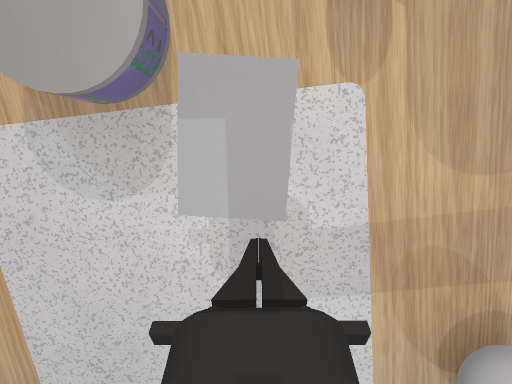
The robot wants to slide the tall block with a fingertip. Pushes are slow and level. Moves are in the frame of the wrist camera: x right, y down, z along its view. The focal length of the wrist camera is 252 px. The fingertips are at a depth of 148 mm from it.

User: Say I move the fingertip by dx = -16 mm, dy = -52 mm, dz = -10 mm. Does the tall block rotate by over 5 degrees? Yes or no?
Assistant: Yes

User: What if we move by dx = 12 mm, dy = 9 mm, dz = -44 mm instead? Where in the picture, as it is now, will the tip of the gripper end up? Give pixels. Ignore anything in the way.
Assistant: [289, 289]

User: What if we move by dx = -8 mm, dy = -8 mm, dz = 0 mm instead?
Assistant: [245, 231]

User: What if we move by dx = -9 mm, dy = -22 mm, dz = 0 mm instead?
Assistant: [243, 208]
